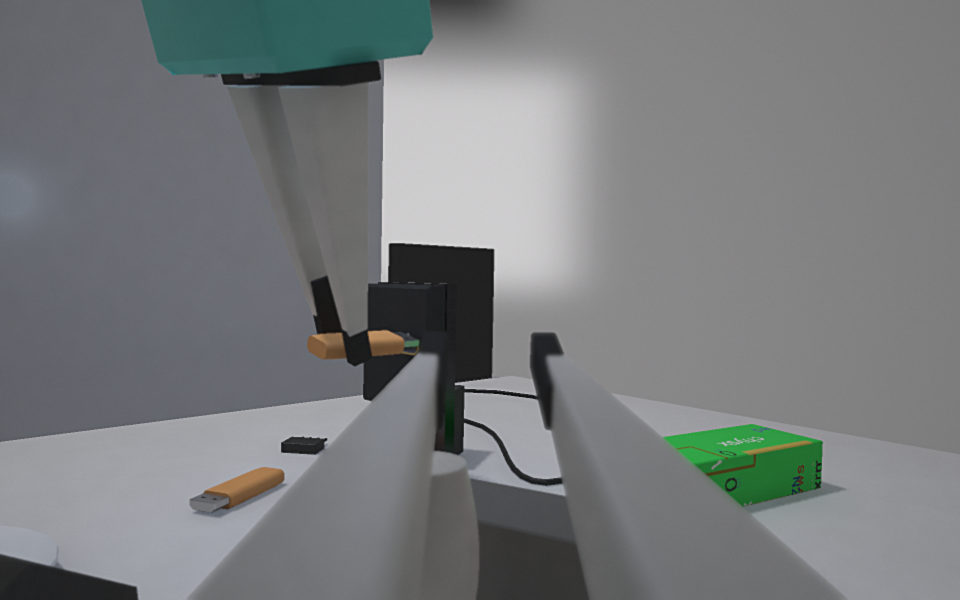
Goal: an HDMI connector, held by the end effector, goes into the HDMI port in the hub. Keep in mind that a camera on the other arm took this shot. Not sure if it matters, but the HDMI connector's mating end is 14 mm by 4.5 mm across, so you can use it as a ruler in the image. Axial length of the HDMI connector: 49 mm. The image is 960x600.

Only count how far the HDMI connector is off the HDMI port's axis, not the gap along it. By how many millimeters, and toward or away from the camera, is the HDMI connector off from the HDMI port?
4.6 mm toward the camera.
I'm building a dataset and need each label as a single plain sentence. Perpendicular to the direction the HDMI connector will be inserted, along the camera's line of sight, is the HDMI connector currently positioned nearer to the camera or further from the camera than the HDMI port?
It is positioned nearer to the camera.
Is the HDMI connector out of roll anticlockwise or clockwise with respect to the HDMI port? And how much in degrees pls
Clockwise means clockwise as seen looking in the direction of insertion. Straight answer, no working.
clockwise, 11 degrees
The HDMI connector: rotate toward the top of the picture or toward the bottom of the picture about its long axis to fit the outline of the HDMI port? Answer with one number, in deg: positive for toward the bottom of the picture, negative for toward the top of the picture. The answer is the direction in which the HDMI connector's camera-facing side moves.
-11
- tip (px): (409, 340)
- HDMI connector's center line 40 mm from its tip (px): (334, 346)
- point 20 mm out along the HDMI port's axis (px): (372, 349)
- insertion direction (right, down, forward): [0.72, -0.01, 0.70]
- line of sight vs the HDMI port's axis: 52 degrees
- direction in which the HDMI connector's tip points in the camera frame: [0.72, -0.01, 0.70]
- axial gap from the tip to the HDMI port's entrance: 2.2 mm
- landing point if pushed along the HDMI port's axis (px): (413, 340)
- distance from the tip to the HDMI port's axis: 5.4 mm
